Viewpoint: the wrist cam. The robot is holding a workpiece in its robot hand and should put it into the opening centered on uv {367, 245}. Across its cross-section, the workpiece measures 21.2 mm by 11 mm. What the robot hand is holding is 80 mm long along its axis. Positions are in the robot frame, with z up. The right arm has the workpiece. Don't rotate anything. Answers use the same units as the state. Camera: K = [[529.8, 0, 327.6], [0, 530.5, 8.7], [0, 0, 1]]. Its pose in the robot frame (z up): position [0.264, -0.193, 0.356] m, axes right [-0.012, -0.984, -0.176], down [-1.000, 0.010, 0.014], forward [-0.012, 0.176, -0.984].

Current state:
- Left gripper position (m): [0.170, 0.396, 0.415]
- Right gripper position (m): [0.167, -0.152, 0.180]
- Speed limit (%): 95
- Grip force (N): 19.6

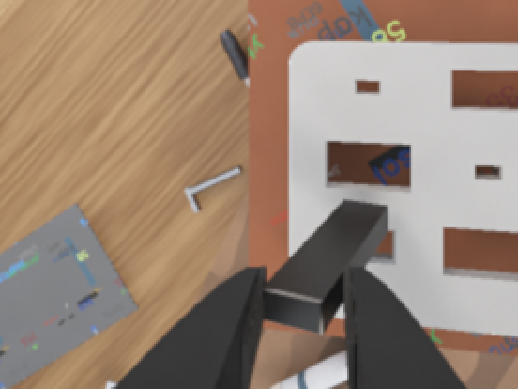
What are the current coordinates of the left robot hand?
[0.170, 0.396, 0.415]

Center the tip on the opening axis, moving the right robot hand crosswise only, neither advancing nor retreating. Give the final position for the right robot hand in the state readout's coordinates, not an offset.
[0.151, -0.152, 0.180]

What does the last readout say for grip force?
19.6 N
